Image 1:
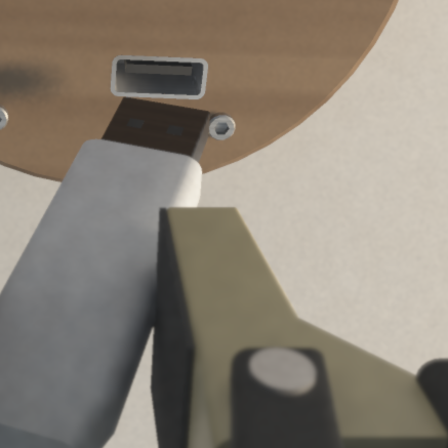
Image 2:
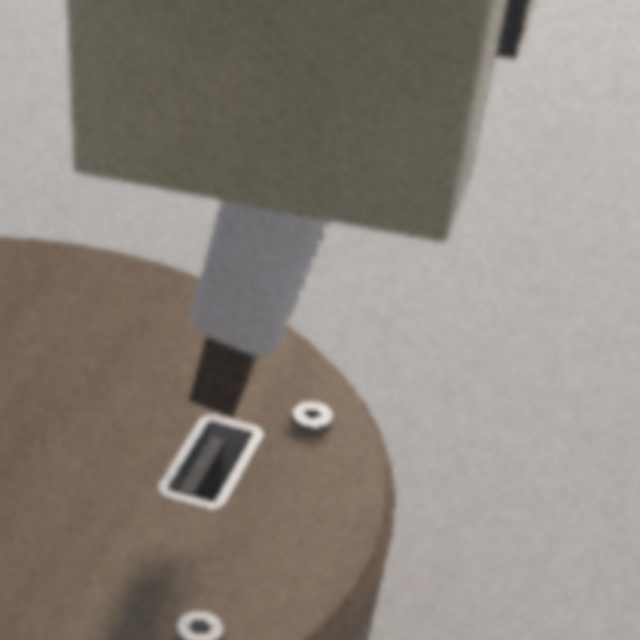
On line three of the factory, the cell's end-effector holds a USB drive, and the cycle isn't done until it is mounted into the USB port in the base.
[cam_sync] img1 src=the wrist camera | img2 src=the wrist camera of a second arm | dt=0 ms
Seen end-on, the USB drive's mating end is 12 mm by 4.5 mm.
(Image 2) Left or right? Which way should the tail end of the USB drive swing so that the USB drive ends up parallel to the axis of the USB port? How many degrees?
Left, 6.7°
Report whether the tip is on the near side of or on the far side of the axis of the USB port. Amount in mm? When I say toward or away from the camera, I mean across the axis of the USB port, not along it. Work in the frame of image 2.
Near side, 0.3 mm
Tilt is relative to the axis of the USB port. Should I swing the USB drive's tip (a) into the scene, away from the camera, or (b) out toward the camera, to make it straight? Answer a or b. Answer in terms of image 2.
b
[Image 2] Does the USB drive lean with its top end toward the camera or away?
toward
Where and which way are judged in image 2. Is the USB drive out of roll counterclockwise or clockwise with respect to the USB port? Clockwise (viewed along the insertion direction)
Counterclockwise
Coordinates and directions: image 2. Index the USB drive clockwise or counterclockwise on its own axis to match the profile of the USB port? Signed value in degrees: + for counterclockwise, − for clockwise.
-2.5
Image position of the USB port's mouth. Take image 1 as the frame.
(158, 77)
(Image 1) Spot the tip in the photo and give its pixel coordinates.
(165, 116)
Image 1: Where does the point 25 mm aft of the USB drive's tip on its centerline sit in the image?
(110, 238)
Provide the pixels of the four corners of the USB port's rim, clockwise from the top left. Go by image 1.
(116, 59), (204, 62), (200, 95), (114, 91)
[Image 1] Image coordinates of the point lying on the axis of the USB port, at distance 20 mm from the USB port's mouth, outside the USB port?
(173, 136)
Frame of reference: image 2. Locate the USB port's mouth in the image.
(211, 460)
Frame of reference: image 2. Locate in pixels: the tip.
(231, 360)
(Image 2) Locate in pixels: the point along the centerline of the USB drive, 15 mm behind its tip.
(264, 255)
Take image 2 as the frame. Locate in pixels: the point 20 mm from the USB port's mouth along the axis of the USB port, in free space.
(230, 275)
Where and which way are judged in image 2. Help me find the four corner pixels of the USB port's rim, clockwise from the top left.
(208, 418), (256, 431), (215, 504), (164, 490)
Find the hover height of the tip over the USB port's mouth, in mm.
11.7 mm
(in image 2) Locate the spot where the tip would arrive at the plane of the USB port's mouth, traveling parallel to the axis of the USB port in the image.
(220, 463)
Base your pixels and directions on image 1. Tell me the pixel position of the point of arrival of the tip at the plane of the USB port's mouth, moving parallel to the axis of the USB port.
(157, 83)
